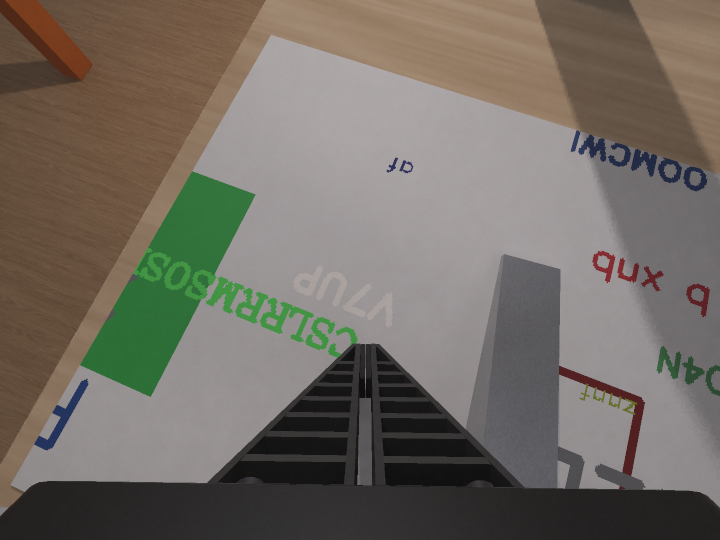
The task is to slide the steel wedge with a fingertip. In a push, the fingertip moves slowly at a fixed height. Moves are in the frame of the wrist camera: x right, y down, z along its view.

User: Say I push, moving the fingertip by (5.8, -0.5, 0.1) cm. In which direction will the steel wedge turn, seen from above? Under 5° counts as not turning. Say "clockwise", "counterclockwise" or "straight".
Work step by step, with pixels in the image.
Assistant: The push goes from (365, 352) to (523, 338).
In the image, it goes mostly right.
The center of mass is at (513, 399).
The push's line passes above the center of mass.
Pushing right, above the center of mass, turns it clockwise.
Answer: clockwise
